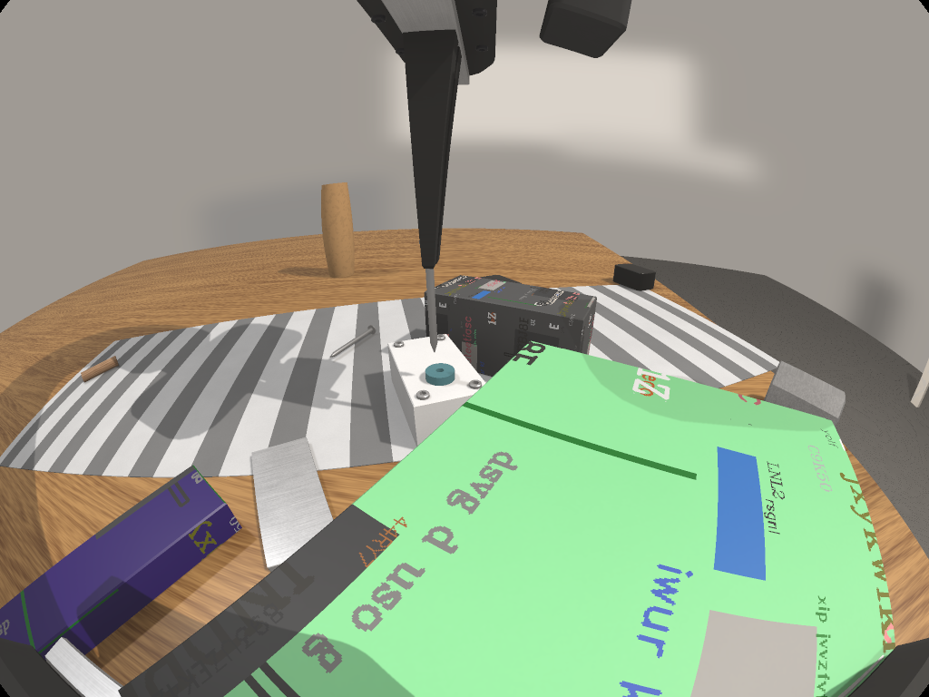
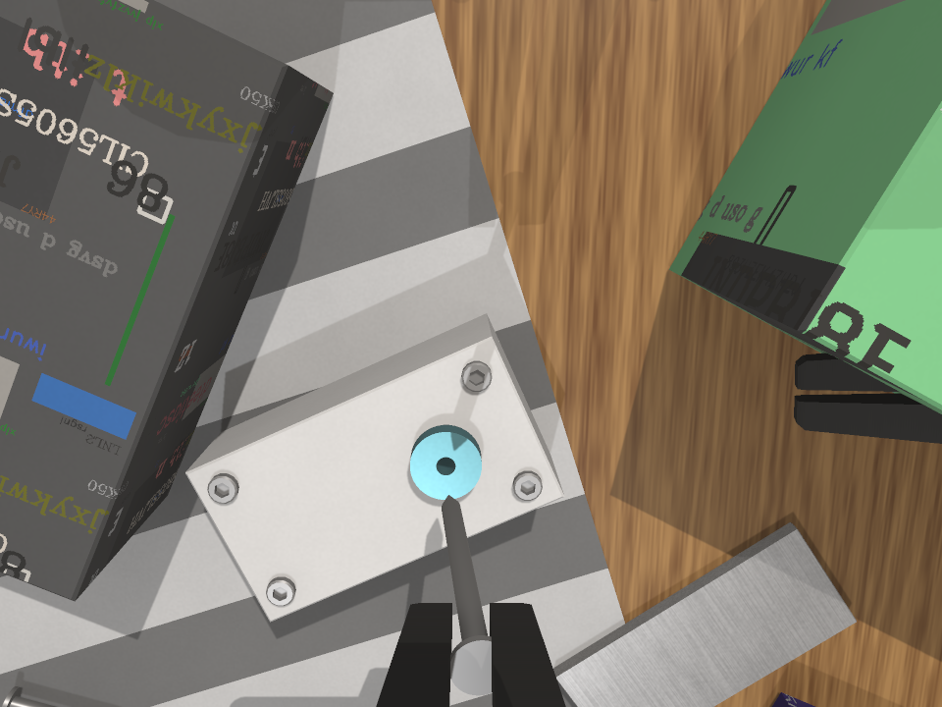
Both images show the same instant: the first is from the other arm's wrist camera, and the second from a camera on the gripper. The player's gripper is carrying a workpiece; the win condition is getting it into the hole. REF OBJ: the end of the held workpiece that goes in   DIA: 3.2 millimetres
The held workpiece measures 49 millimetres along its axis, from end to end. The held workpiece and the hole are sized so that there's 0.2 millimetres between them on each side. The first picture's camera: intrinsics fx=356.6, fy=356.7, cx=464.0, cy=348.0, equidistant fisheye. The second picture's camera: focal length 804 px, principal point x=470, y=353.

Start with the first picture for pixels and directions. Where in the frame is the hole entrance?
x=439, y=370
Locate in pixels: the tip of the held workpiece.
x=434, y=352
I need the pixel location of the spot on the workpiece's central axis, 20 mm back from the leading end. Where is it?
x=431, y=310
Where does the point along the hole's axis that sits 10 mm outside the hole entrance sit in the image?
x=439, y=350
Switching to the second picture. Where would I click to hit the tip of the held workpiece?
x=448, y=496
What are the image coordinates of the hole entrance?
x=445, y=466
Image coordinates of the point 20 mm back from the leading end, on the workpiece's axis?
x=458, y=549
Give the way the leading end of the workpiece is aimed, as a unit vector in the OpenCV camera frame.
[-0.10, -0.22, 0.97]
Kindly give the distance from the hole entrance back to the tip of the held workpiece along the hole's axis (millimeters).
9 mm
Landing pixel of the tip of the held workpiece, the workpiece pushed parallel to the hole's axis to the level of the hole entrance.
x=449, y=476
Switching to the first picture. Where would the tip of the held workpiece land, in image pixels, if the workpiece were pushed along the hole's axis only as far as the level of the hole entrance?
x=435, y=370
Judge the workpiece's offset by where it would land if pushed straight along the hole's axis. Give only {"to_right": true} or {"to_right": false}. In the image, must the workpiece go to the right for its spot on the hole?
{"to_right": true}
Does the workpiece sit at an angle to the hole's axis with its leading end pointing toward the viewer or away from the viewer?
Away
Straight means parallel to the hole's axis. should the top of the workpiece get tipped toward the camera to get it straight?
no
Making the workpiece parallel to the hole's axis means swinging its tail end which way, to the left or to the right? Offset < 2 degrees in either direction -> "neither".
neither
